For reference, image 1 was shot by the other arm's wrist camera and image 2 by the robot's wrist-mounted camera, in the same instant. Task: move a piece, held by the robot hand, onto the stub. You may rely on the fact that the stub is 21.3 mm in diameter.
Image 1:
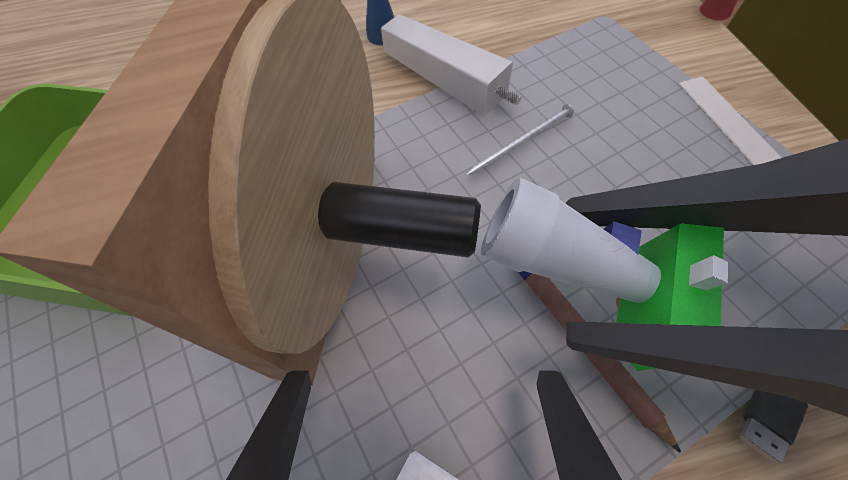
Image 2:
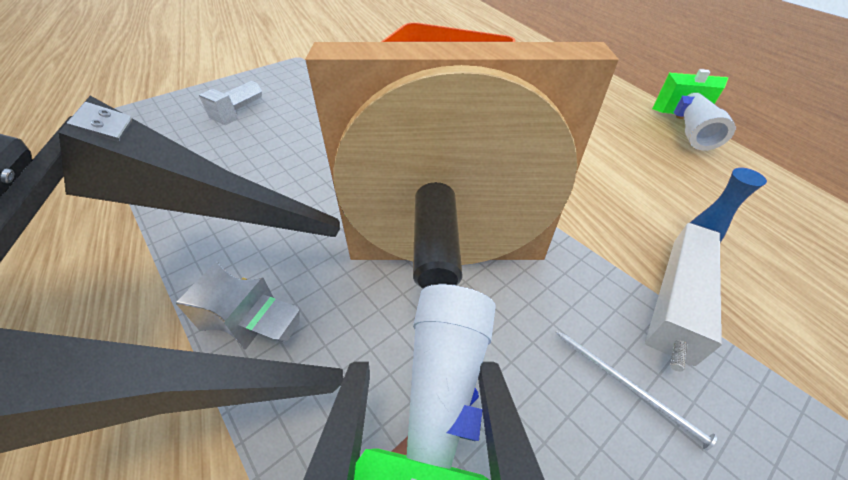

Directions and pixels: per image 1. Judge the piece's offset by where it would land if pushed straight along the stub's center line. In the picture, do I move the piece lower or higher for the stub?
Move it lower in the picture.
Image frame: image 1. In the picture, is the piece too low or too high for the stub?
It's too high in the picture.
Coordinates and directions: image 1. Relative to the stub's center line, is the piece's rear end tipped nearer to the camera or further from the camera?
Further
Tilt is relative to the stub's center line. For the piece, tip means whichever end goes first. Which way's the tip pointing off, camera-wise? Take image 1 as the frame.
Toward the camera.
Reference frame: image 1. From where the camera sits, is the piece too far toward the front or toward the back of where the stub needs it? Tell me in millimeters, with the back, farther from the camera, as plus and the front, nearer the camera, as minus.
+7.1 mm
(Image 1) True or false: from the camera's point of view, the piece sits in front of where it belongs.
False
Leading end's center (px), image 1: [499, 216]
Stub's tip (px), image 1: [477, 228]
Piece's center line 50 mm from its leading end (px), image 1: [621, 272]
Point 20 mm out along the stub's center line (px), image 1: [535, 235]
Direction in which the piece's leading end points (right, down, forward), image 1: [-0.91, -0.42, -0.02]
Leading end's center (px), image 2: [457, 300]
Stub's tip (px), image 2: [437, 280]
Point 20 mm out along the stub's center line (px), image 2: [439, 322]
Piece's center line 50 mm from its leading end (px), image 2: [434, 431]
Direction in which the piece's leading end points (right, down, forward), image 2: [0.21, -0.86, 0.46]
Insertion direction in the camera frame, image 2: [0.00, -0.73, 0.68]
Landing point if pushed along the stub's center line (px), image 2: [456, 285]
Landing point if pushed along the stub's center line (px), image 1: [479, 213]
